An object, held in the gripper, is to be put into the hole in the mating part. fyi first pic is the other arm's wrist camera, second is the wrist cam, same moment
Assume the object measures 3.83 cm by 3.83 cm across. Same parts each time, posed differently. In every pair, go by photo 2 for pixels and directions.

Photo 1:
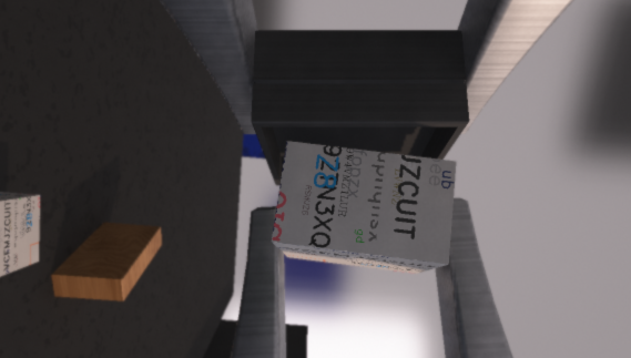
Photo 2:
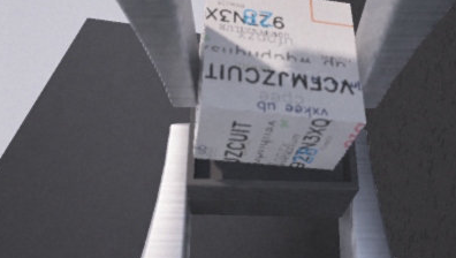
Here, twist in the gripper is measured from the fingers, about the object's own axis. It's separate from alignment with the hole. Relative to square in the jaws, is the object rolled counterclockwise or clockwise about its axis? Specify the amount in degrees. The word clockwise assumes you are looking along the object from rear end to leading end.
0 deg
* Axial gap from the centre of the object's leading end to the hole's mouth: 3.6 mm

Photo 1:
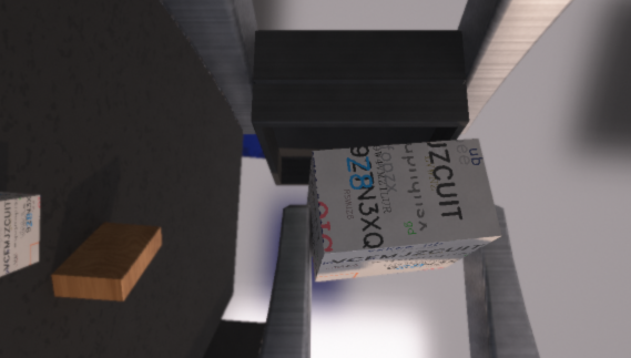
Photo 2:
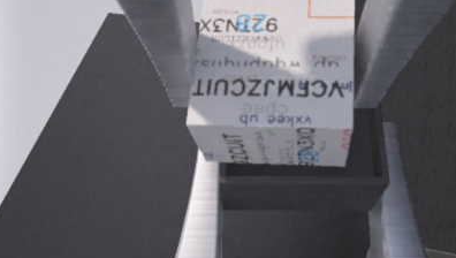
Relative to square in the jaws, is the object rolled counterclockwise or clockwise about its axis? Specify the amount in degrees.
Clockwise, 5 deg
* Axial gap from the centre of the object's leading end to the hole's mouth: 4.4 mm

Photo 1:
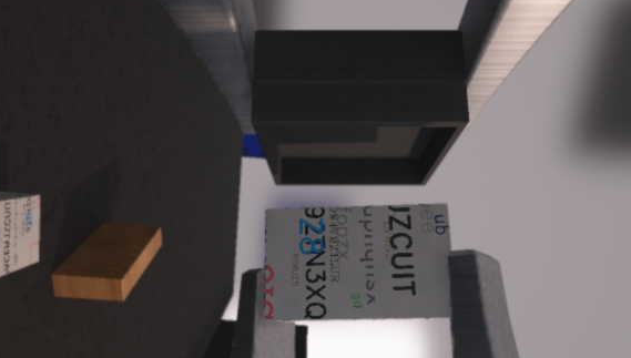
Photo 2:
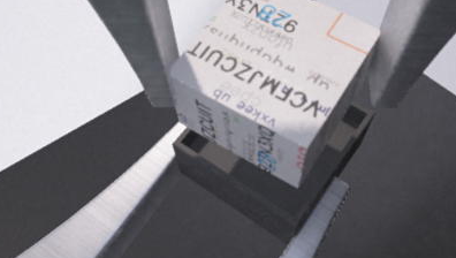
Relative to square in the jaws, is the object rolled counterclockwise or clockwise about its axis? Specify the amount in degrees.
Clockwise, 31 deg
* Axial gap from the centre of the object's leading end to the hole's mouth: 18.2 mm

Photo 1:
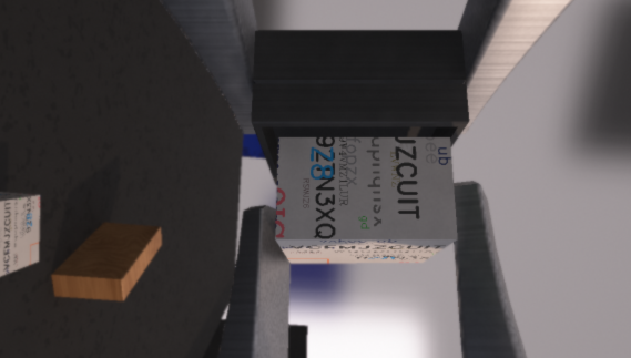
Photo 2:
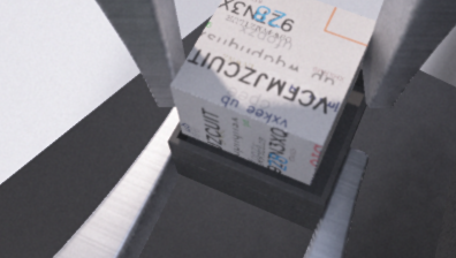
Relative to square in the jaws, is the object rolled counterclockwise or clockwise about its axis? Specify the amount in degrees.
Clockwise, 24 deg
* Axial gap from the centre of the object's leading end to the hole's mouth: 2.0 mm

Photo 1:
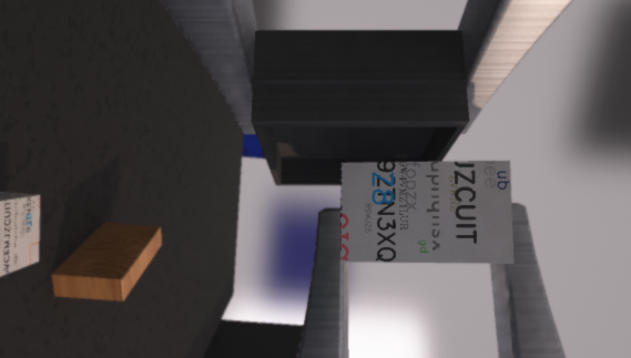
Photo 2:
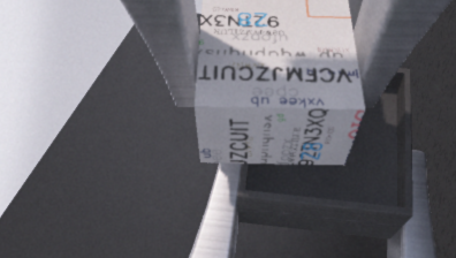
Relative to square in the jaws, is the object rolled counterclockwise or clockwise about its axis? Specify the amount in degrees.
0 deg
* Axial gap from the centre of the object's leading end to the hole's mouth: 3.3 mm
